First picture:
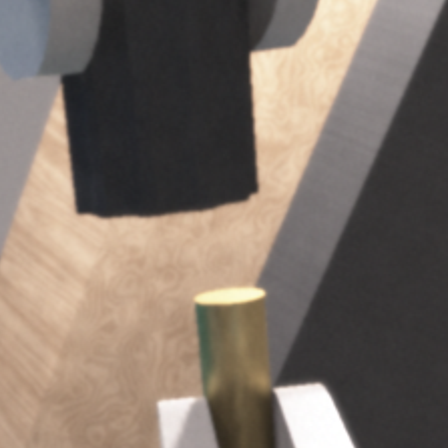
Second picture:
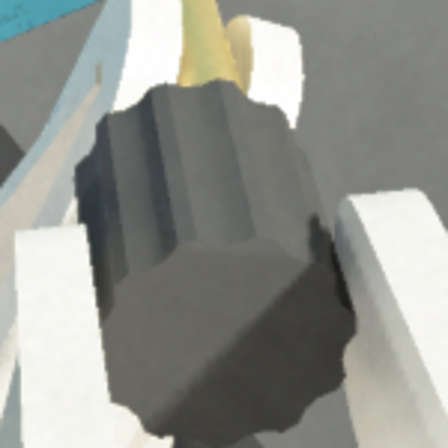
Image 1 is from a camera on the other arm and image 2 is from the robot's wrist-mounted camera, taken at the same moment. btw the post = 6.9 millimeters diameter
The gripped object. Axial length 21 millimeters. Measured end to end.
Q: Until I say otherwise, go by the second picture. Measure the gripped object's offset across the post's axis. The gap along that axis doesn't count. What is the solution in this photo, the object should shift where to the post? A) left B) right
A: B

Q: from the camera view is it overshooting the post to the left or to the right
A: to the left

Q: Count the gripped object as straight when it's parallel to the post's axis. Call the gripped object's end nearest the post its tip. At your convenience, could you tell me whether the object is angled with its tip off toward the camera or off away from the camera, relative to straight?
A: Toward

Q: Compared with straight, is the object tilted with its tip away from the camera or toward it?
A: It's tilted with its tip toward the camera.

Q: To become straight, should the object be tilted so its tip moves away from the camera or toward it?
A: It should be tilted so its tip moves away from the camera.

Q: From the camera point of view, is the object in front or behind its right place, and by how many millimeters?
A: In front, 5.0 mm

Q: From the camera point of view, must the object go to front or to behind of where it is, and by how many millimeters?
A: To behind, 5.0 mm
